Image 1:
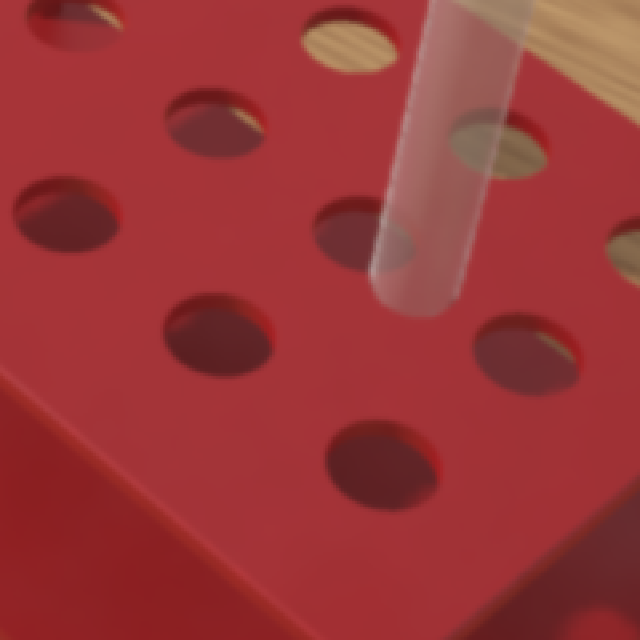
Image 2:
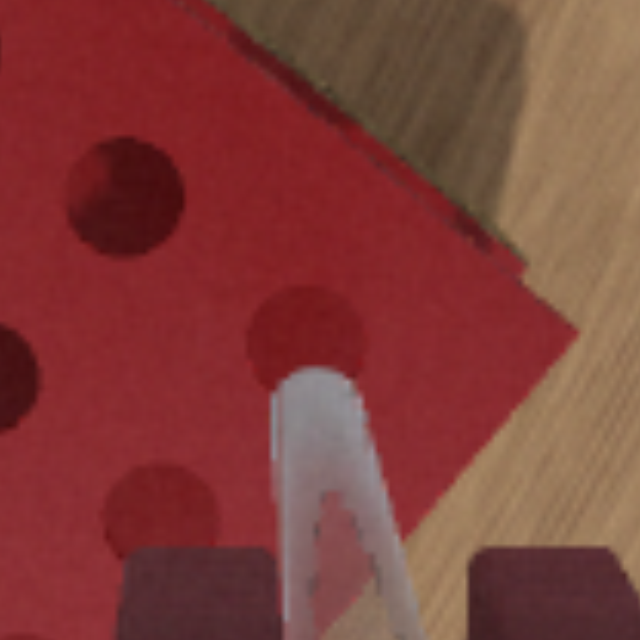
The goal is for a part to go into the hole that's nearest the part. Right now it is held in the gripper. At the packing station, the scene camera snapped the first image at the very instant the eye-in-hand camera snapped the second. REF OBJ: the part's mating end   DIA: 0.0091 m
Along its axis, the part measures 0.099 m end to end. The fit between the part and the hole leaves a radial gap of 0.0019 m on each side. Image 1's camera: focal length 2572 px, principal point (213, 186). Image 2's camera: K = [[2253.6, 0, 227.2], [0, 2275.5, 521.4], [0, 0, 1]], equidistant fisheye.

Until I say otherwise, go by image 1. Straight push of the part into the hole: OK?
Yes. It's lined up and straight, so guide it straight in.
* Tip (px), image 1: (413, 287)
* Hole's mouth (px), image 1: (384, 464)
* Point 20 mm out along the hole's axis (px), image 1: (413, 339)
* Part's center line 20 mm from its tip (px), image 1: (448, 142)
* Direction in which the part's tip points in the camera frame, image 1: [-0.11, 0.72, 0.69]
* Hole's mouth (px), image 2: (305, 344)
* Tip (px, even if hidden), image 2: (316, 412)
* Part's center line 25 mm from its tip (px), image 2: (327, 476)
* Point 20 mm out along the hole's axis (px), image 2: (312, 383)
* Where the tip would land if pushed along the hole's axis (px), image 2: (306, 355)
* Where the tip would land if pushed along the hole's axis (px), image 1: (373, 463)
